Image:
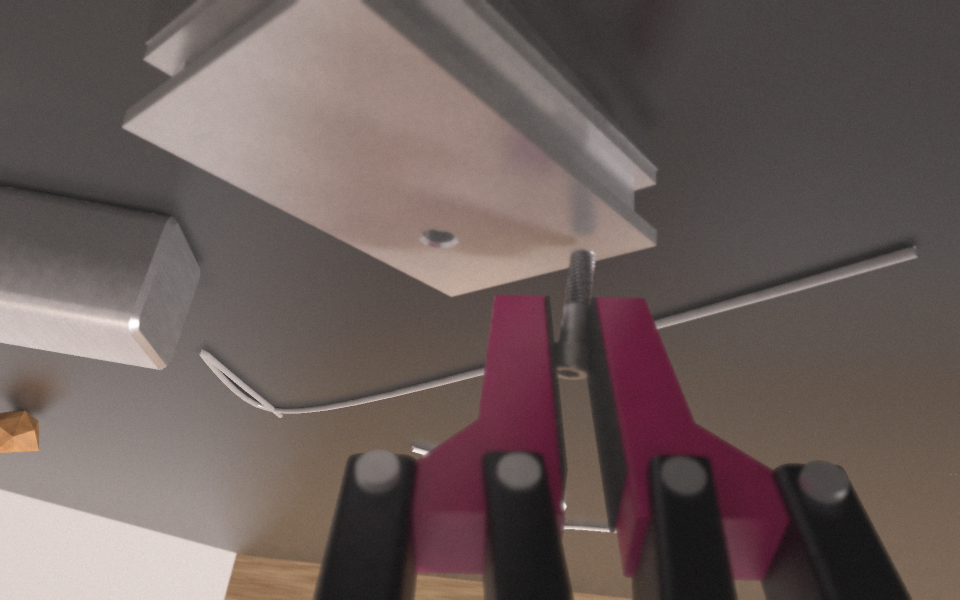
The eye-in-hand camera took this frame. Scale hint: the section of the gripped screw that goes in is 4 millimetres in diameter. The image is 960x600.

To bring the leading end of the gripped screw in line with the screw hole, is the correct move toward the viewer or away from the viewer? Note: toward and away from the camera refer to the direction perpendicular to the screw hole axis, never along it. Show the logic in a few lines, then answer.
Tip at (583, 254), screw hole at (438, 239)
Gap along the axis ≈ 2.0 mm
Pushed straight in, it lands at (583, 242)
Its miss has a component of 7.5 px toward the viewer
Scale that way ≈ 2.87 px/mm
Offset = 7.5 / 2.87 = 2.6 mm
Answer: Away

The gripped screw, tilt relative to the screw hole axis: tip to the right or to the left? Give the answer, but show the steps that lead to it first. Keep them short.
Tip at (583, 254)
10 mm back along its center line: (575, 313)
If it were straight, that would be at (581, 314)
The difference has a component of 5.4 px to the left
At about 6.71 px/mm, that's 5.4 / 6.71 = 0.8 mm
Its tail end leans asin(0.8 / 10) = 5° that way, so its tip points to the right
Answer: Right
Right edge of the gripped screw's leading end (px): (596, 256)
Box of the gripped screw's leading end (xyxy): [570, 248, 596, 260]
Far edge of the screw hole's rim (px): (439, 246)
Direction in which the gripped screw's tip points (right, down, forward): [0.16, -0.91, 0.38]
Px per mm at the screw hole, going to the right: 6.2
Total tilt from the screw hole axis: 5°
